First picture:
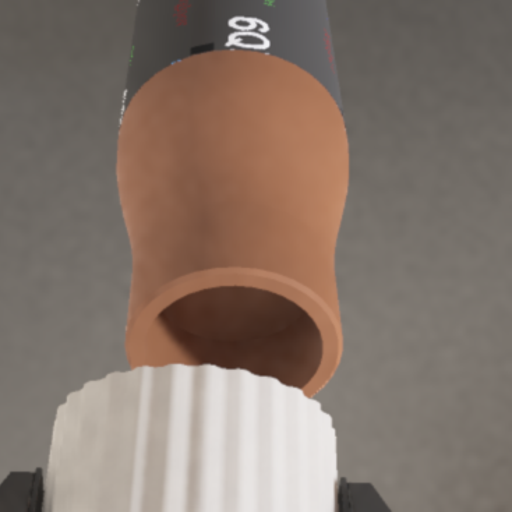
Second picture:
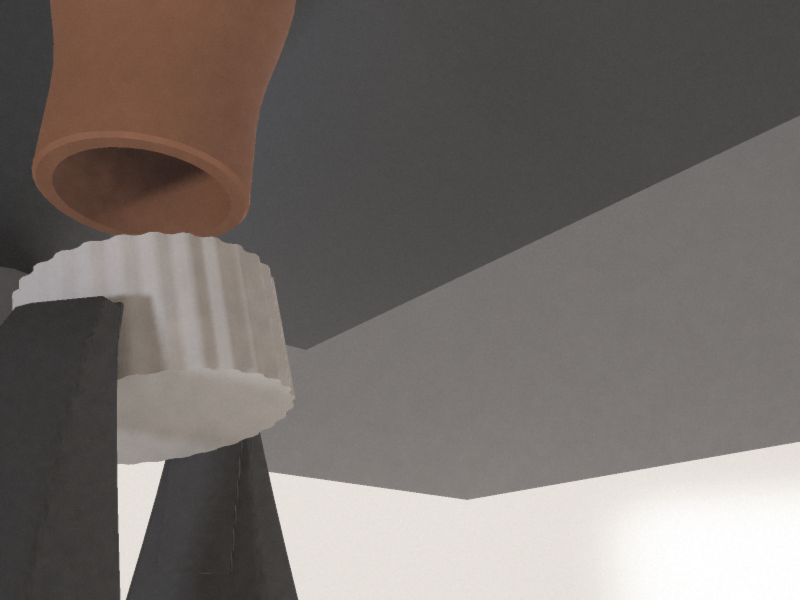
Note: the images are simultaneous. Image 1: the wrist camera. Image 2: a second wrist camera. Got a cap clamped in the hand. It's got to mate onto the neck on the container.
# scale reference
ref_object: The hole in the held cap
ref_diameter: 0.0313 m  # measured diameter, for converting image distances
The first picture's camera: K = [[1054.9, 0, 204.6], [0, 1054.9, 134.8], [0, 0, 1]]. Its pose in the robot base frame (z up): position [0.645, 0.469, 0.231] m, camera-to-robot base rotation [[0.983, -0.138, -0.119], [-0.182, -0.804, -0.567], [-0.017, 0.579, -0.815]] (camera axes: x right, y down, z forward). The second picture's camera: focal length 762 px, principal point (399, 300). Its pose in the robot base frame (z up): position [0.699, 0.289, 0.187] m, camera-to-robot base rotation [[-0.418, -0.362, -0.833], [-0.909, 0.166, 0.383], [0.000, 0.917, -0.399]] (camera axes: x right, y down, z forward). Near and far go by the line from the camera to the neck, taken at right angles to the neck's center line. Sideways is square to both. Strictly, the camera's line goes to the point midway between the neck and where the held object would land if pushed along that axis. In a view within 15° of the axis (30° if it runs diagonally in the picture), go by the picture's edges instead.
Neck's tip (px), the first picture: (233, 351)
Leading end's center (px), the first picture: (194, 433)
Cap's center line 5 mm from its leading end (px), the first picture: (192, 471)
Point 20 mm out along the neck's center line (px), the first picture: (234, 473)
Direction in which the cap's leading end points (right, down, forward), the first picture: [0.04, -0.75, 0.66]
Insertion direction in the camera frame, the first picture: [0.02, -0.58, 0.82]
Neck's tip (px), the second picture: (144, 196)
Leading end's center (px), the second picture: (150, 299)
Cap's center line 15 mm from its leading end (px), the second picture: (160, 396)
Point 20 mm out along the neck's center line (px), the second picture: (124, 325)
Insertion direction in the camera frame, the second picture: [0.00, -0.92, 0.40]
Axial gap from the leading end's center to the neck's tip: 14.1 mm
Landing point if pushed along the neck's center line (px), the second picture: (162, 213)
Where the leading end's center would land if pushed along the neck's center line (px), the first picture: (197, 350)
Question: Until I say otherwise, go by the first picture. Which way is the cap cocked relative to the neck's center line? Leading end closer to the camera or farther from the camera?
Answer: Closer
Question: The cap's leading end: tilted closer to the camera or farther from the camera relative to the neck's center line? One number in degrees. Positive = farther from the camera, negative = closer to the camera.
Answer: -13.2
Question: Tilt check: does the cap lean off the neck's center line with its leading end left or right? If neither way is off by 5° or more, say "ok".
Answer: ok
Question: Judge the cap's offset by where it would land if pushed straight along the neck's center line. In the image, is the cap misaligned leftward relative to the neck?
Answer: Yes
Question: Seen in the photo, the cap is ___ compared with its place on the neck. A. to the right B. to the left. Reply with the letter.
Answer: B
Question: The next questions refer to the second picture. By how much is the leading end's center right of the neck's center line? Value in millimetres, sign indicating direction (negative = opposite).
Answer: 2.9
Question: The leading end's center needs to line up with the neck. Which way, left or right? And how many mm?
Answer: Left, 2.9 mm
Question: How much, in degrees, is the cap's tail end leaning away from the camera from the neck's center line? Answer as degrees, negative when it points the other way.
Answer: -6.4
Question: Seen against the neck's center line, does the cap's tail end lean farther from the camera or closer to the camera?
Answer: Closer
